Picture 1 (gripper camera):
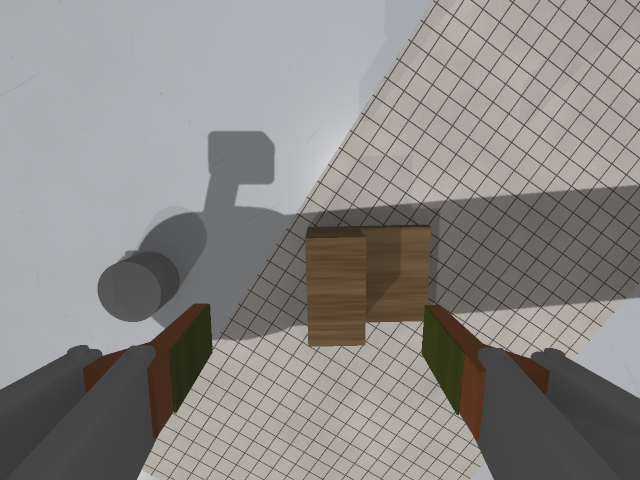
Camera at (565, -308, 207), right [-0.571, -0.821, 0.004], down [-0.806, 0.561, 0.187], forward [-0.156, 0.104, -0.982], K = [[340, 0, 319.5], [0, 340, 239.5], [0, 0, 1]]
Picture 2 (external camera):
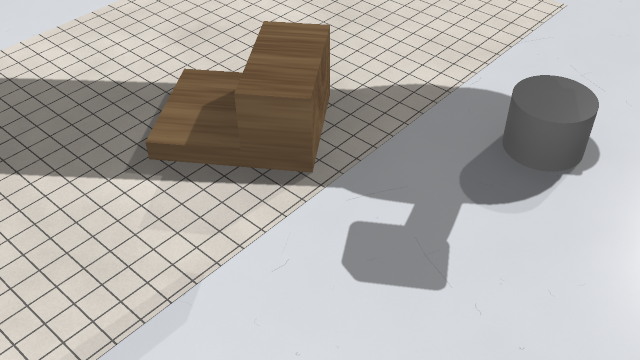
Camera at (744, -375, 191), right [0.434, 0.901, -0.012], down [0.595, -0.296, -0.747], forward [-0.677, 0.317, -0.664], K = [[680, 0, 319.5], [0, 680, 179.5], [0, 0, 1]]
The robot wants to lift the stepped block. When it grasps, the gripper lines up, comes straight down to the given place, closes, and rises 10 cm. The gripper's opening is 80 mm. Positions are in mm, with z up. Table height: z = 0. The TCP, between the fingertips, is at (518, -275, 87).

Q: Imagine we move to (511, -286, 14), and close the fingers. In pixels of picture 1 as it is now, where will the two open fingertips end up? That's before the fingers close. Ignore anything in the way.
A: (272, 272) and (408, 273)

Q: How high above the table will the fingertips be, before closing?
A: 14 mm

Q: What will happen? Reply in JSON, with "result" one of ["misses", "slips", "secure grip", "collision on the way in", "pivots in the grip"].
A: {"result": "secure grip"}

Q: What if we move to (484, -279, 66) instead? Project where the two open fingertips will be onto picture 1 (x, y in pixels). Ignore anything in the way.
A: (279, 360) and (455, 361)
